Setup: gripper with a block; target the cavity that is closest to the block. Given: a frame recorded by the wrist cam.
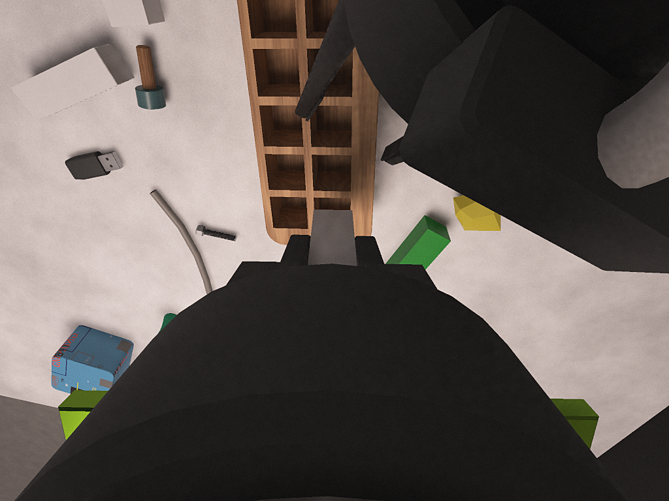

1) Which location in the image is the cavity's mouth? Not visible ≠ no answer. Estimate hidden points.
(332,214)

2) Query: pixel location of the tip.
(332,226)

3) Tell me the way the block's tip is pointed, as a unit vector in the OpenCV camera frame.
[0.00, -0.52, 0.85]

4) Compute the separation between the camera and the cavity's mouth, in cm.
25.2 cm

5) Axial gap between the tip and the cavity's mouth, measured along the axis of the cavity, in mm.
28.8 mm

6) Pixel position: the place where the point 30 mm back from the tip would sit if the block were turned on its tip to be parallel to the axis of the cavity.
(328,257)

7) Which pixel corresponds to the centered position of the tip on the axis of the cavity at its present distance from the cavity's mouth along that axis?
(328,238)

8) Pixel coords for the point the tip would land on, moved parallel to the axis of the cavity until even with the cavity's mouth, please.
(335,202)

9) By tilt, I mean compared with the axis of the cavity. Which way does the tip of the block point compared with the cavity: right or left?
Left

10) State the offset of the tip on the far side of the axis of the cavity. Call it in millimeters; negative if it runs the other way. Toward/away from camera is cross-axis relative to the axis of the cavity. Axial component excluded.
-8.4

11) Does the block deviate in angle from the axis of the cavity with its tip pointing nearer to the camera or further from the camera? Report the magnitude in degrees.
Further, 3°
